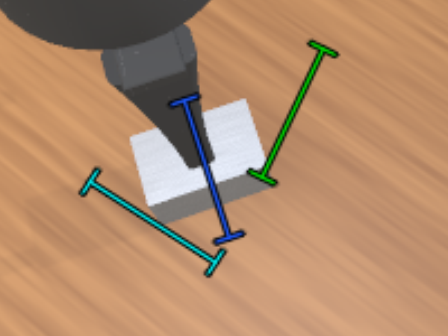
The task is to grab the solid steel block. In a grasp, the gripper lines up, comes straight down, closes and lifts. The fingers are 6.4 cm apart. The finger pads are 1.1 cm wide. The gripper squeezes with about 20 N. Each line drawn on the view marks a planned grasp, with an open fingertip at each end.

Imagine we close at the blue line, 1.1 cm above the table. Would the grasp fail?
No.
